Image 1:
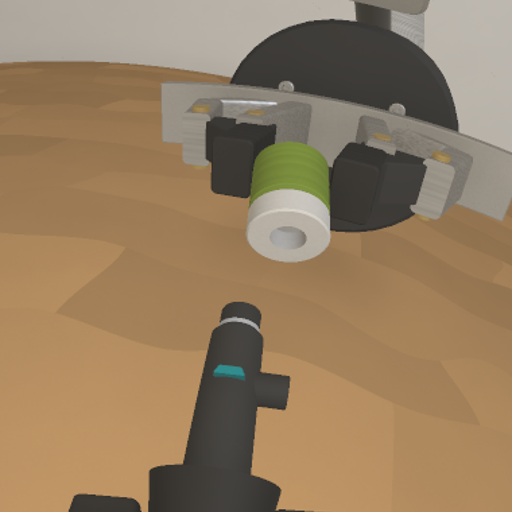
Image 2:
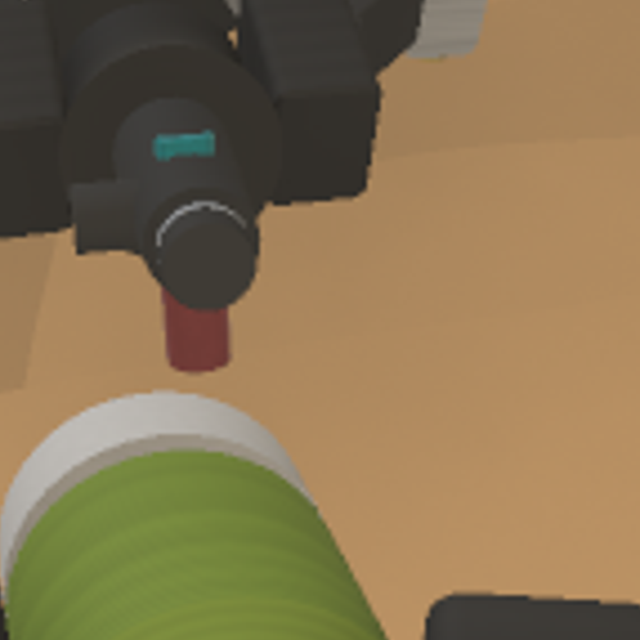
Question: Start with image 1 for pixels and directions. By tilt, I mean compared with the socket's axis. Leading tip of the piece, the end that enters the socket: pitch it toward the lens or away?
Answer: Toward the lens
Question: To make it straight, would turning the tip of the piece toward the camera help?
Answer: Yes
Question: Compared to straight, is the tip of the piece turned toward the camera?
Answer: No
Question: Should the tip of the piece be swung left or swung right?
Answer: It should be swung left.
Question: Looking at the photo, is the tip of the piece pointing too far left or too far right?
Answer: It's pointing too far right.
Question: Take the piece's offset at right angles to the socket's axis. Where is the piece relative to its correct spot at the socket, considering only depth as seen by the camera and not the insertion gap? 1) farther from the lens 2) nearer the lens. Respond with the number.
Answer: 2
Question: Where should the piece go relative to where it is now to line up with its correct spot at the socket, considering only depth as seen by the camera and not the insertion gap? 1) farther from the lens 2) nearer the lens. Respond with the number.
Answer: 1
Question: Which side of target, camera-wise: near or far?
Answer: Near.
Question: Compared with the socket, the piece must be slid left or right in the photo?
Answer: Right
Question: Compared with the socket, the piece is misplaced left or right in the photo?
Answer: Left
